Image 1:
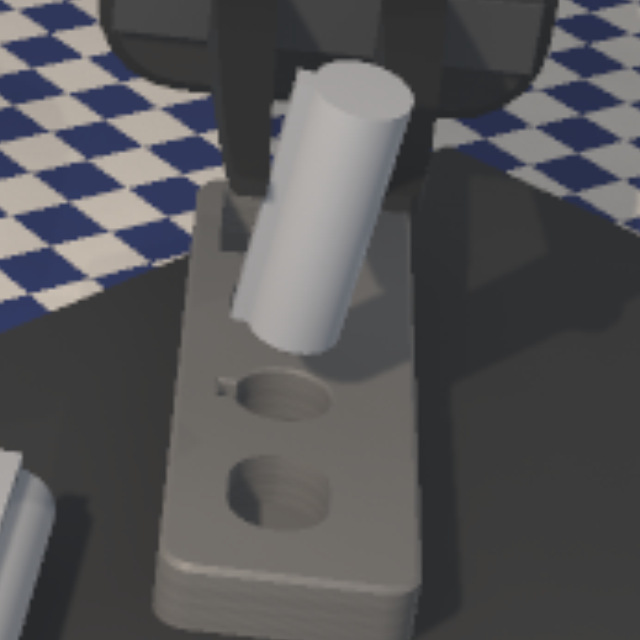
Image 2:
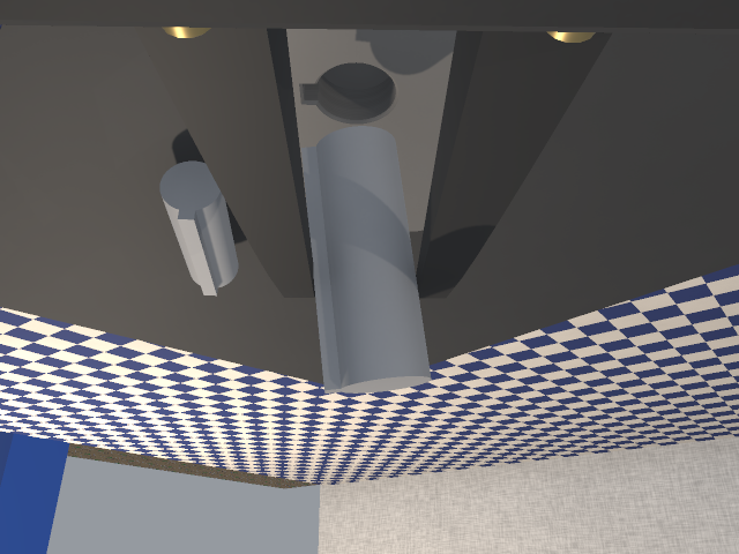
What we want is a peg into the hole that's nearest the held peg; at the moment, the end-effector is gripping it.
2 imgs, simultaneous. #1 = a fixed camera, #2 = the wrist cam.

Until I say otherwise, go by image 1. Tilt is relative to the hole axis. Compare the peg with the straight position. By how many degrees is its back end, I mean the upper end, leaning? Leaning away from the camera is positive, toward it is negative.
-7.9°

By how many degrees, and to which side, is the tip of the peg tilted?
7.2° to the left
